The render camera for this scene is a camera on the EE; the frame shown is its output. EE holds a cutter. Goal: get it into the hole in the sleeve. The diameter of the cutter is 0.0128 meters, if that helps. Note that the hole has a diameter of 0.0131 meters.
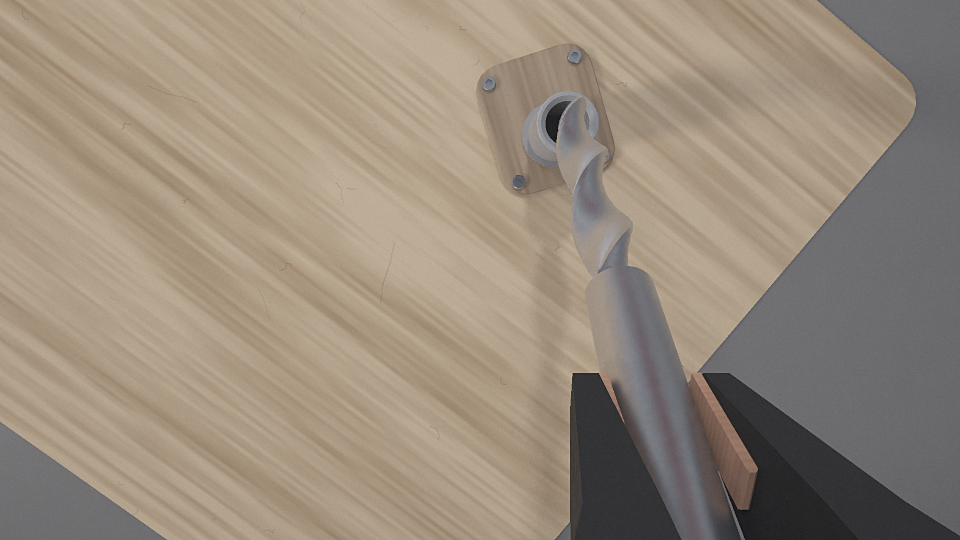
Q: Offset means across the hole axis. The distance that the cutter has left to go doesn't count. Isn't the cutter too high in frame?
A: Yes
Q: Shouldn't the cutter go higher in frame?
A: No
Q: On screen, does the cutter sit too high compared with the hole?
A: Yes
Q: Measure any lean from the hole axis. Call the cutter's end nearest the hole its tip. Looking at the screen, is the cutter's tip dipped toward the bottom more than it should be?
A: No
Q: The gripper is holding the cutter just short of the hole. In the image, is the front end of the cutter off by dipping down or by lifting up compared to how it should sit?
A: up
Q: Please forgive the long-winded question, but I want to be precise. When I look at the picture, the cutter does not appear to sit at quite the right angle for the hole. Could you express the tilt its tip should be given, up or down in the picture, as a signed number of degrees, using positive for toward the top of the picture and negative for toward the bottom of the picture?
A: -31.7°
